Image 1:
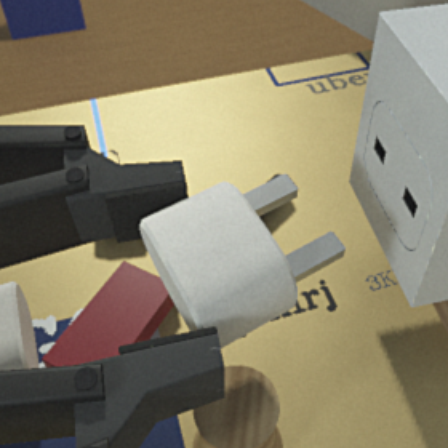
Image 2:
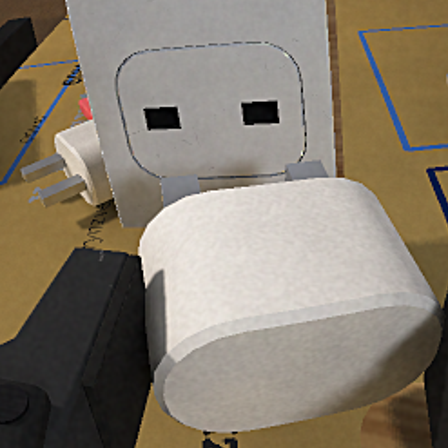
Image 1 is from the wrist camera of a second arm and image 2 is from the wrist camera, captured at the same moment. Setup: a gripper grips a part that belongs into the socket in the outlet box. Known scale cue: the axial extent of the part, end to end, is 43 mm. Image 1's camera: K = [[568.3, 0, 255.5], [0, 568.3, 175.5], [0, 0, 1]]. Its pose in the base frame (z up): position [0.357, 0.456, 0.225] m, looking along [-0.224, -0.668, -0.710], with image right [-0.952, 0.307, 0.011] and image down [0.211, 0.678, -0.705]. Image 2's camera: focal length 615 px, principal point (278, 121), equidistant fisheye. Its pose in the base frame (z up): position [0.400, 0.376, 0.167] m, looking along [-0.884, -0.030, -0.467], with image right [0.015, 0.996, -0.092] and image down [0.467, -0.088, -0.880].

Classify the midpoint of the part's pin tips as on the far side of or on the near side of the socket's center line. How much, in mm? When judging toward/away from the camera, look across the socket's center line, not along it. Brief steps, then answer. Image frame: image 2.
Image 2: leading end at (241, 176), socket at (210, 115)
Image 1: leading end at (315, 212), socket at (394, 175)
Let g be the gap along the axis, d the offset away from image 2's camera, and s the offset to the right in image 2
s ≈ 8.9 mm
In image 2 it looks 8.4 mm out along the axis: 0.49 g + 0.87 d - 0.06 s = 8.4
In image 1 it looks 22.2 mm out along the axis: 0.92 g + 0.37 d - 0.14 s = 22.2
Solving: g = 27.6 mm, d = -5.3 mm
=> Near side, 5.3 mm

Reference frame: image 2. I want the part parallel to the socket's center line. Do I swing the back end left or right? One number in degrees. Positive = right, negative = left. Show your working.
Leading end at (241, 176)
30 mm back along its center line: (283, 301)
If it were straight, that would be at (217, 297)
The difference has a component of 65.3 px right
At about 7.26 px/mm, that's 65.3 / 7.26 = 9.0 mm
Its back end leans asin(9.0 / 30) = 17° that way, so its leading end points left
=> -17

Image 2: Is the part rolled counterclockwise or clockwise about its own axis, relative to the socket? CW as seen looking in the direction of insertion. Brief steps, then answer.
Across its leading end, its midline runs from (161, 185) to (318, 167)
Matched to the socket, that would run from (162, 193) to (318, 160)
So it's rolled about 7° clockwise
=> Clockwise
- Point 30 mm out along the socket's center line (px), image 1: (296, 191)
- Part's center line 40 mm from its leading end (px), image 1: (182, 281)
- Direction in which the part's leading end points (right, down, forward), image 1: [0.86, -0.41, 0.31]
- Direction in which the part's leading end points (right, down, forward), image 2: [-0.24, -0.50, 0.83]
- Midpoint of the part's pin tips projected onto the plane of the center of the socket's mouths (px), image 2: (255, 105)
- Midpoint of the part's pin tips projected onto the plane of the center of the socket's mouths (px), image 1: (410, 195)

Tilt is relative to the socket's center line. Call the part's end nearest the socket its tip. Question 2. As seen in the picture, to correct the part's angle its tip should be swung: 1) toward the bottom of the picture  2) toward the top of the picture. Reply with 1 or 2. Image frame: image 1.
1

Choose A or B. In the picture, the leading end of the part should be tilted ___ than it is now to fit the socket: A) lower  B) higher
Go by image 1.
A

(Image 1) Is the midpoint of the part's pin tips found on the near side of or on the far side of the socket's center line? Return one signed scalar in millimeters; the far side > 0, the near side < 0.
-8.1

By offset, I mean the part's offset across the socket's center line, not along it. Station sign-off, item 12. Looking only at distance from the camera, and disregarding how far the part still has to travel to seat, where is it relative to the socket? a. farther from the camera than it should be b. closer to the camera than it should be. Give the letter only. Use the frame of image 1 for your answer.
b
